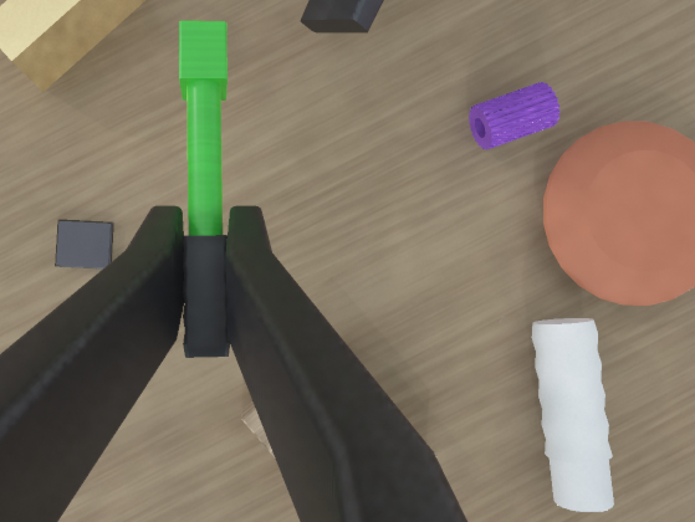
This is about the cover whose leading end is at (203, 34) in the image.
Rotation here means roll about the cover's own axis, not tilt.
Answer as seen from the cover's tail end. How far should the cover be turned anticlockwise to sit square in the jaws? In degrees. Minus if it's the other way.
4
